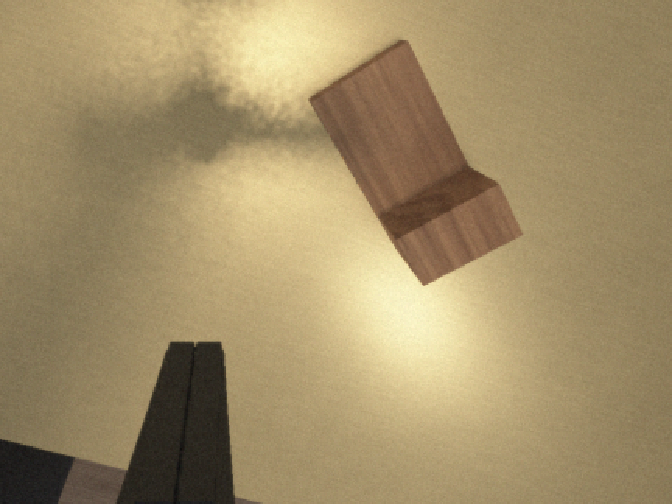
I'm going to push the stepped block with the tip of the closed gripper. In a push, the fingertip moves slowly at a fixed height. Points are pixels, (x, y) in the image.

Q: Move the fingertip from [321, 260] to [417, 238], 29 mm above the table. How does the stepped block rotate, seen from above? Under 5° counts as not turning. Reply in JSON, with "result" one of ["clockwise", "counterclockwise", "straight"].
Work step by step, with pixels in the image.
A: In the image, it goes mostly right.
The center of mass is at [420, 185]. Projected to the push's height, it's at [434, 197].
The push's line passes below the center of mass.
Pushing right, below the center of mass, turns it counterclockwise.
Answer: {"result": "counterclockwise"}
